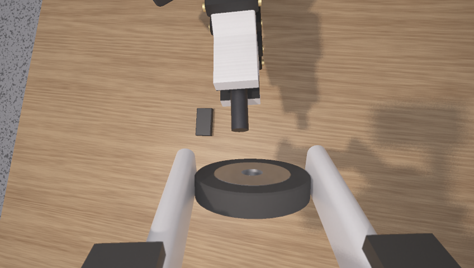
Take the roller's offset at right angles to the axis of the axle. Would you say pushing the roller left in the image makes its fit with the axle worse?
No

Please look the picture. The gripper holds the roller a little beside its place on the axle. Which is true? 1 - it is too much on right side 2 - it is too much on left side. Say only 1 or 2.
1

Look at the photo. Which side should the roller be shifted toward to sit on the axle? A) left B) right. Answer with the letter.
A

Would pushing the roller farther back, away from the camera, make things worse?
No

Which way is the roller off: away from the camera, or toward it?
toward

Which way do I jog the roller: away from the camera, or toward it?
away

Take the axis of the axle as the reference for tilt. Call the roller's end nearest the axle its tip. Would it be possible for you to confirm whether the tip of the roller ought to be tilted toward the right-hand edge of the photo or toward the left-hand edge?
It ought to be tilted toward the left-hand edge.

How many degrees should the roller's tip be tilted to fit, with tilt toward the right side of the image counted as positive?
-2°

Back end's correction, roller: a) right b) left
a

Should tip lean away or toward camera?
away
